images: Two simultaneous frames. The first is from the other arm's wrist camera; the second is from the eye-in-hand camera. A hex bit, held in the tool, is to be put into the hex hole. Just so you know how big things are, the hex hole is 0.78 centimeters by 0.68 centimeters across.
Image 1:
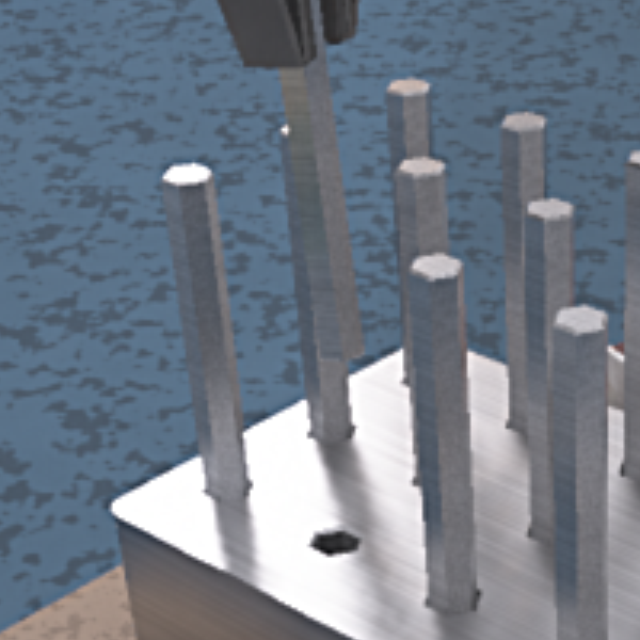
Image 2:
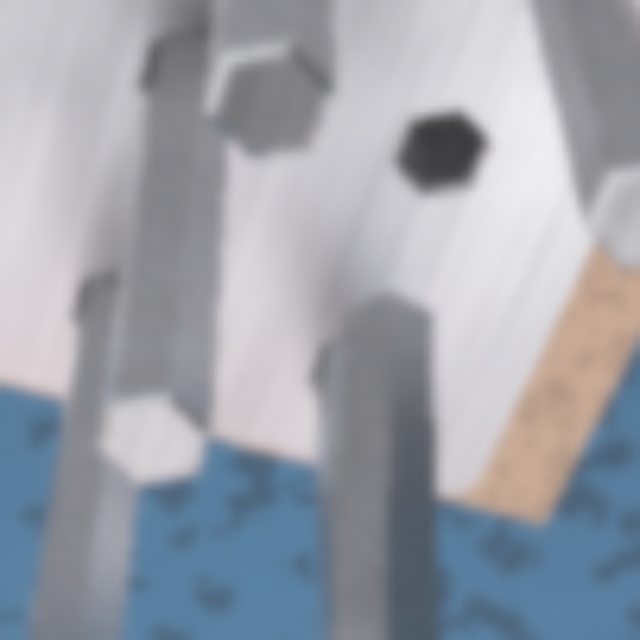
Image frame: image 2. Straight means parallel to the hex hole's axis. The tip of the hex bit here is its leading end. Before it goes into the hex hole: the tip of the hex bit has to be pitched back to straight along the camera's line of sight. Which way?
Away from the lens

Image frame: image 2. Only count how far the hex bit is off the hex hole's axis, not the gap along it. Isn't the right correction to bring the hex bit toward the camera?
No

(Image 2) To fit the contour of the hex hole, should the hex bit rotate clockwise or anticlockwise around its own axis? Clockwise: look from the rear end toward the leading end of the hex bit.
clockwise

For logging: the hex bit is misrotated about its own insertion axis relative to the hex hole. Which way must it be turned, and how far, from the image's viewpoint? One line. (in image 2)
clockwise 19 degrees

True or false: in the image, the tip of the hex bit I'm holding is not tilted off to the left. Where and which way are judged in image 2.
True

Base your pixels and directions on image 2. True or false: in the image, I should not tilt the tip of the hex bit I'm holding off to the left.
False

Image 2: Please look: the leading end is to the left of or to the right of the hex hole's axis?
left
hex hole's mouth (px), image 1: [335, 540]
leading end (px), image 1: [342, 353]
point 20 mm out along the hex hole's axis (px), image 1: [324, 428]
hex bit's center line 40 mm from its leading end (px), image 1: [305, 86]
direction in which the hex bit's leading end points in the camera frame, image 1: [0.06, 0.86, 0.50]
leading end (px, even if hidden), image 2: [389, 327]
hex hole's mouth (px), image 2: [443, 154]
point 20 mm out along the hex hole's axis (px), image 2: [459, 270]
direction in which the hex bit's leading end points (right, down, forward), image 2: [0.02, -0.68, 0.73]
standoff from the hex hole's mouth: 29.7 mm
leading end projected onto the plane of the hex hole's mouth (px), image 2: [375, 147]
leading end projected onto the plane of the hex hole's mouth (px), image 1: [356, 521]

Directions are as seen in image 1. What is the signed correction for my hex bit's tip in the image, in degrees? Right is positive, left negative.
-3°
